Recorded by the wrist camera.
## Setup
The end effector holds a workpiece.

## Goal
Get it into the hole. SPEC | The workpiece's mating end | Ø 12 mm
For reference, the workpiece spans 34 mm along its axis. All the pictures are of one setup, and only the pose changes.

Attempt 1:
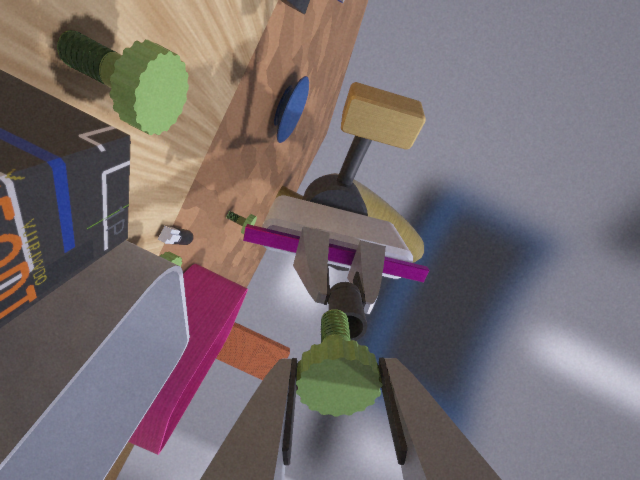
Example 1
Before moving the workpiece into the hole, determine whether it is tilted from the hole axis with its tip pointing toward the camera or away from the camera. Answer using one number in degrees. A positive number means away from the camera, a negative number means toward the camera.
-1
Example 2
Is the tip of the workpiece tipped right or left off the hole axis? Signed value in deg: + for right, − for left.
0
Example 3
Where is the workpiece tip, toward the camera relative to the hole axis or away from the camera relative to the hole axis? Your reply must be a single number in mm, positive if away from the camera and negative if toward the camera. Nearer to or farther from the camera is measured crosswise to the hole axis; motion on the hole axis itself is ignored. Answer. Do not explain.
-5.5
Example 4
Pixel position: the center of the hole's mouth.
(348, 327)

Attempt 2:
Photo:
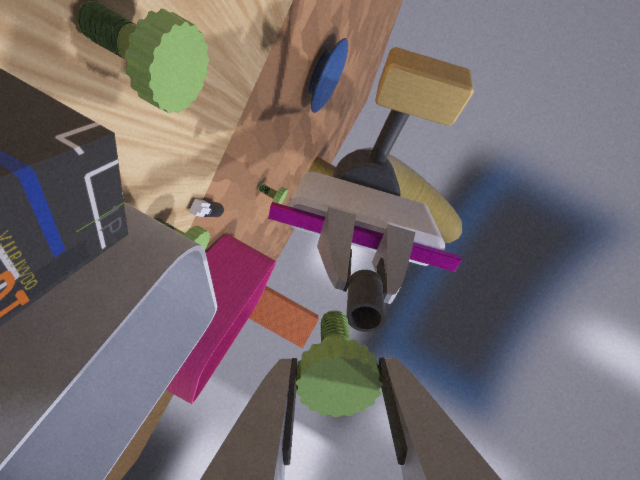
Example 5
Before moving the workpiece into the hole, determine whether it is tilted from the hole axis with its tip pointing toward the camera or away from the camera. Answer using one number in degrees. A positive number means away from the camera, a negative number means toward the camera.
6
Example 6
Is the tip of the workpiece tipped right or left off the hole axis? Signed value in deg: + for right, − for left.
-7
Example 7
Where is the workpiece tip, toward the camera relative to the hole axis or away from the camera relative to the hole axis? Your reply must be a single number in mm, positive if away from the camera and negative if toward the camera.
1.8
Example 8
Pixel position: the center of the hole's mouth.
(365, 318)

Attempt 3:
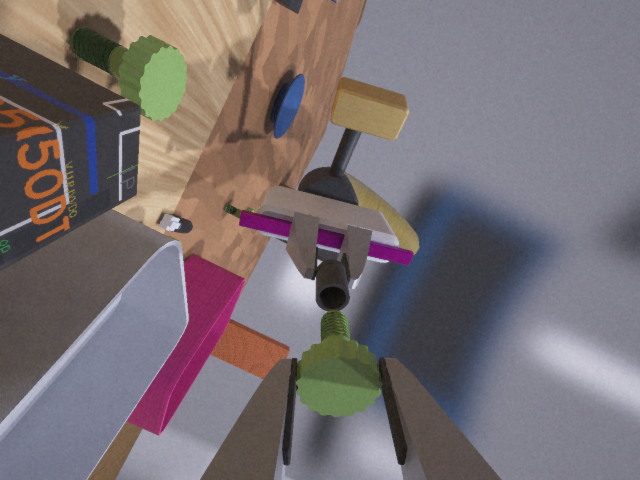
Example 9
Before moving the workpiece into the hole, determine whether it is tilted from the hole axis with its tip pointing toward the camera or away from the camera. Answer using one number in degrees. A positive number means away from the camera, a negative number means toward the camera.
0
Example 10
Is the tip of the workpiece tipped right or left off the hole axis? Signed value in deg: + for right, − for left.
0
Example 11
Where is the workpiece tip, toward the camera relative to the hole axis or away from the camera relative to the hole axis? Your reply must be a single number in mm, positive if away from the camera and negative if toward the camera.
0.0
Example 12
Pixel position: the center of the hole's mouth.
(332, 298)

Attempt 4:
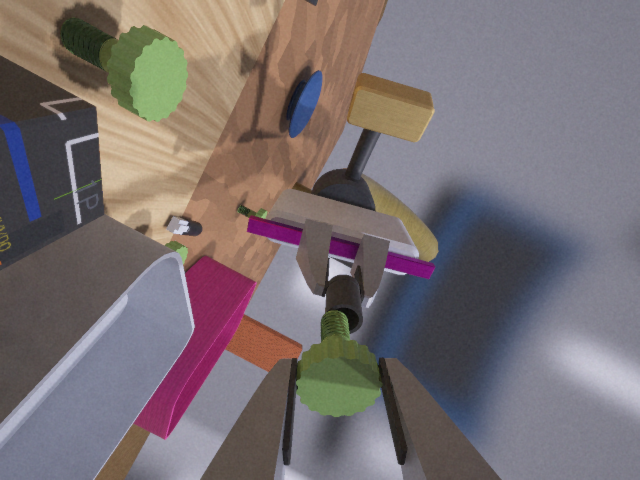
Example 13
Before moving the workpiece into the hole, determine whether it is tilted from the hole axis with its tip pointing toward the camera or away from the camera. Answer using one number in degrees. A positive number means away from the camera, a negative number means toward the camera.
0
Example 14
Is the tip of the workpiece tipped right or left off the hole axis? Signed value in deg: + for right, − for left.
-3
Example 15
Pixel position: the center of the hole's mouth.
(343, 319)

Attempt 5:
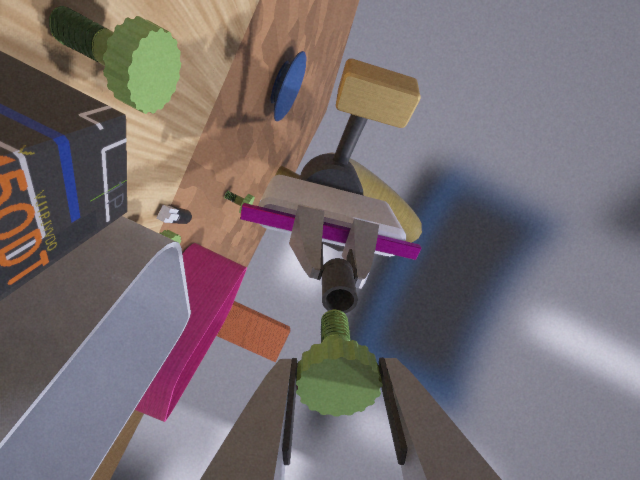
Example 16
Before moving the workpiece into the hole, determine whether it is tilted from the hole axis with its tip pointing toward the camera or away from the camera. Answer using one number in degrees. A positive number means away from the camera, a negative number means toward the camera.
3
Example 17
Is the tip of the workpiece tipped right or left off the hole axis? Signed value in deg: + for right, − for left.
0
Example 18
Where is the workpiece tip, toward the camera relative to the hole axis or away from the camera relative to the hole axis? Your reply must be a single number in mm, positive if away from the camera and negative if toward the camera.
0.9
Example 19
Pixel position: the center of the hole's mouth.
(339, 300)

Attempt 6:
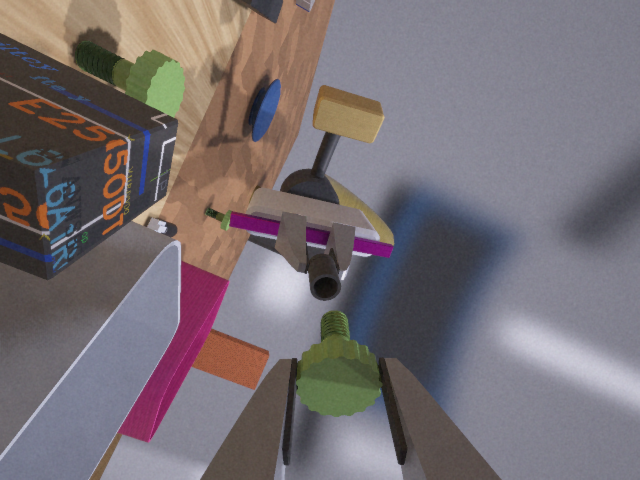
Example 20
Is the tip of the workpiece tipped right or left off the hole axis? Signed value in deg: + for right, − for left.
5
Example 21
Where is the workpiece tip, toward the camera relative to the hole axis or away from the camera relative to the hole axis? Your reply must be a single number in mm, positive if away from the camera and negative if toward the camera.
-2.9
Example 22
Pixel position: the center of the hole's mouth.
(325, 287)

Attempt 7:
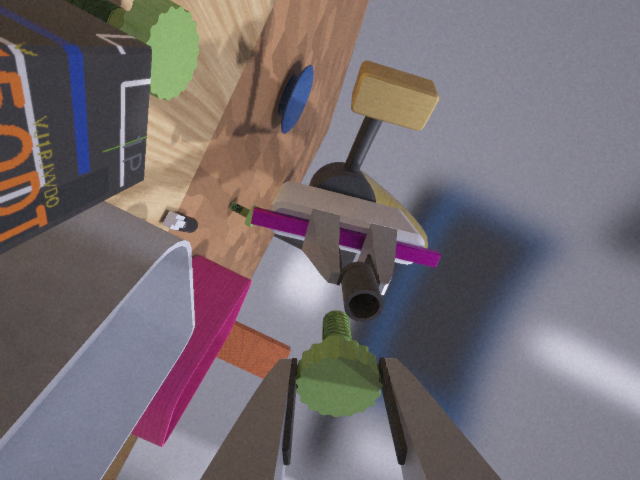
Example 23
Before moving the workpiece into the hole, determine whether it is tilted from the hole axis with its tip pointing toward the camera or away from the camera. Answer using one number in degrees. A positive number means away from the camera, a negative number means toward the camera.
0
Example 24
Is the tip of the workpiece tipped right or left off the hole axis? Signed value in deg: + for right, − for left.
1
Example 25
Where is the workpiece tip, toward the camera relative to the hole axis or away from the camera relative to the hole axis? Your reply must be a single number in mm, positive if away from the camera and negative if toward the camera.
5.4
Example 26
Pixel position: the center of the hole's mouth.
(363, 306)

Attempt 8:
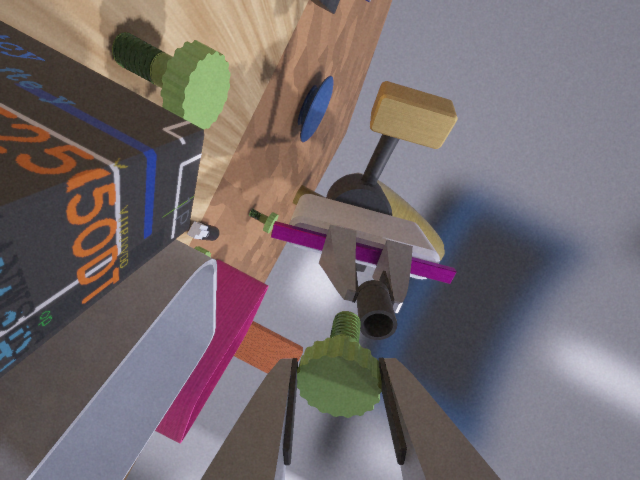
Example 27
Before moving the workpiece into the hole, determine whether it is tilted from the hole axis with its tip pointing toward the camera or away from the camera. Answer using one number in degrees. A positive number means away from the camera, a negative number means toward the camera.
1
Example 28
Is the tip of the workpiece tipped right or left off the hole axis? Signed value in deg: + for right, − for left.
7
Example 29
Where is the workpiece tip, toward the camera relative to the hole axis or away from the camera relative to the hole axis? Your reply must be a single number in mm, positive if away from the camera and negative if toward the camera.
-5.7
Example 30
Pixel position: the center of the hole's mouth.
(378, 325)
